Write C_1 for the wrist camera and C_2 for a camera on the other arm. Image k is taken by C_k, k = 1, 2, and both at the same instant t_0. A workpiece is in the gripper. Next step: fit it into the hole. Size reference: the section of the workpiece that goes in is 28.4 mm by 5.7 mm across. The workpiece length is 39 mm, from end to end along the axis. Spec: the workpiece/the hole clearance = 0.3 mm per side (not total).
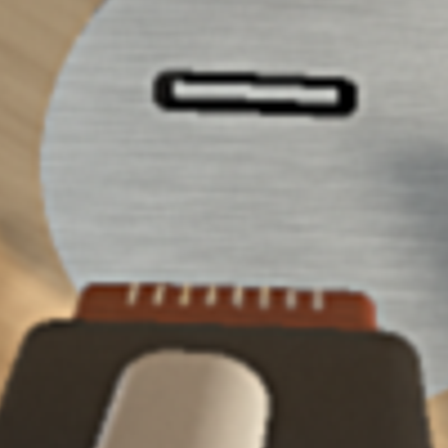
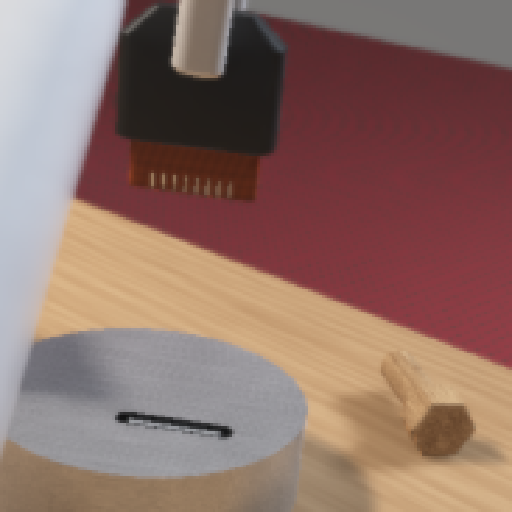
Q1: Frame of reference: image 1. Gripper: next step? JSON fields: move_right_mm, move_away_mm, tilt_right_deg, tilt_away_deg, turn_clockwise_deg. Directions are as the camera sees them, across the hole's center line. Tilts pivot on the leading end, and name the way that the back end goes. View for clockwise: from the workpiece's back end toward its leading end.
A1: {"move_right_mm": 0.3, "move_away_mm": -0.1, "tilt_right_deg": 0, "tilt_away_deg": 0, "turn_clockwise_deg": 0}
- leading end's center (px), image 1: [226, 310]
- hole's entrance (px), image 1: [255, 94]
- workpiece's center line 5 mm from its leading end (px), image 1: [223, 338]
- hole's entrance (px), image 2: [174, 424]
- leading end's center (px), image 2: [192, 191]
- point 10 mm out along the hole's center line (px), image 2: [176, 387]
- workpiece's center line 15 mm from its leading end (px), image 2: [197, 124]
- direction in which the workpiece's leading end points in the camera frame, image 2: [-0.09, 0.90, 0.43]
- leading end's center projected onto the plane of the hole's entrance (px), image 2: [175, 424]
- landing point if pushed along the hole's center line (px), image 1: [252, 94]
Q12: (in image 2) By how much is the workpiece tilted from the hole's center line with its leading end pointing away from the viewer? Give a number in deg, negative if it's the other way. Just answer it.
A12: 0
